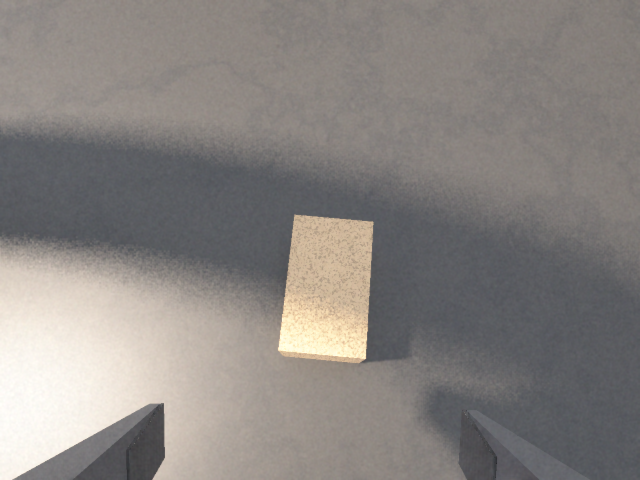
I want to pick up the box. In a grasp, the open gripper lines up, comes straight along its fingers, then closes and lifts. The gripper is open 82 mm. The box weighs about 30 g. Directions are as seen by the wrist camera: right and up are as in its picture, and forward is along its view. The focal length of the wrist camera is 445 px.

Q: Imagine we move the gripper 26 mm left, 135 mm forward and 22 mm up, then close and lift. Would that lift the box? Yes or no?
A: No

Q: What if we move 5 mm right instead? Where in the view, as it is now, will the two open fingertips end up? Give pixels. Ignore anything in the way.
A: (184, 430) and (479, 436)

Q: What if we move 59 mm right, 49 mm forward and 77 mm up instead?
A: (360, 176) and (571, 181)

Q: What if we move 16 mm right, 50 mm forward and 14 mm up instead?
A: (249, 340) and (459, 344)
